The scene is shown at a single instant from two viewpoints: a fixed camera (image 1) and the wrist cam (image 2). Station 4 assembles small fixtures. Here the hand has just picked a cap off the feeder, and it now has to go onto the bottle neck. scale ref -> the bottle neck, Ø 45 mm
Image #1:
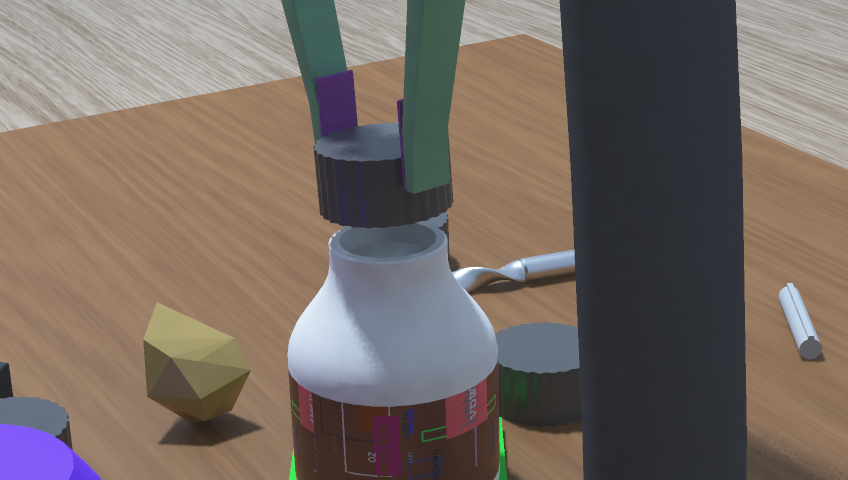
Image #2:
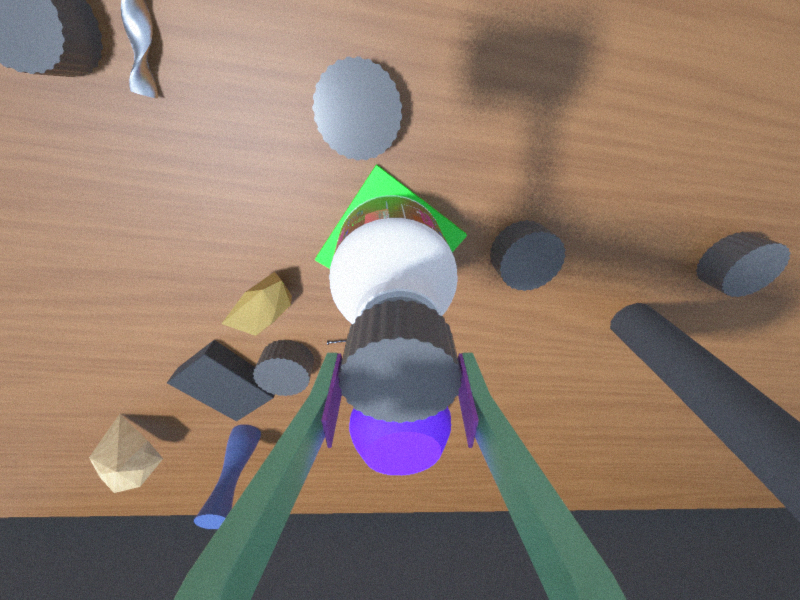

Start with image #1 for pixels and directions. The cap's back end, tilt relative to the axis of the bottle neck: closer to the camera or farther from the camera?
Farther
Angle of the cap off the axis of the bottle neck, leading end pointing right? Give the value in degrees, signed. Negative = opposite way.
2
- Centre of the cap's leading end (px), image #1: (386, 206)
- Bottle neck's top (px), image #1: (387, 238)
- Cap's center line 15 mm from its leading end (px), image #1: (383, 167)
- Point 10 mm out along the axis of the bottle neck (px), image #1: (386, 214)
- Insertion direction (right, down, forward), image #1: [0.03, 0.92, 0.38]
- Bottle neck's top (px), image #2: (398, 326)
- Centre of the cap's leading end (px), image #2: (400, 343)
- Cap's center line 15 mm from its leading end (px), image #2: (400, 366)
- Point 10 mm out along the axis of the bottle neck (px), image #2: (400, 339)
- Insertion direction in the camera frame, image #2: [-0.07, -0.55, 0.83]
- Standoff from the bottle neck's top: 13.3 mm
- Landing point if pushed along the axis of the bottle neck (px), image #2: (398, 326)
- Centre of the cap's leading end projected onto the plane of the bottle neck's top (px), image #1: (387, 238)
